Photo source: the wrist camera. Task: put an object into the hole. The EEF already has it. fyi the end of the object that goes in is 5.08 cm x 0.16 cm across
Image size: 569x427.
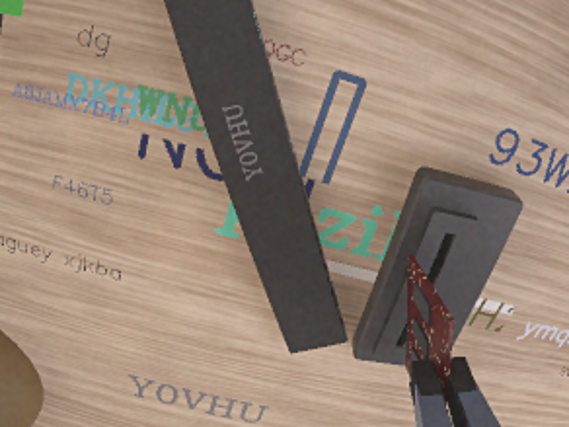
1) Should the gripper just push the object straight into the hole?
No. Tilt the object's rear end 7° to the left, pivoting on its leading end. Roll it 18° clockwise, as seen from its rear end. Shift the object 7.4 mm to the right and 3.8 mm toward the viewer. Then push it straight in.
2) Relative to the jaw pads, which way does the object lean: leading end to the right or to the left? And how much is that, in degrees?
Left, 9°
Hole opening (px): (423, 295)
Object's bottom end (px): (408, 315)
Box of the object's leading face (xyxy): [405, 255, 412, 365]
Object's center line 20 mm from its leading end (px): (426, 349)
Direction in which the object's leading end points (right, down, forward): [-0.16, -0.43, 0.89]
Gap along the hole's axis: 3.4 mm
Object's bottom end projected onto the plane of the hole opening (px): (407, 309)
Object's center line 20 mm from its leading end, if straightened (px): (419, 353)
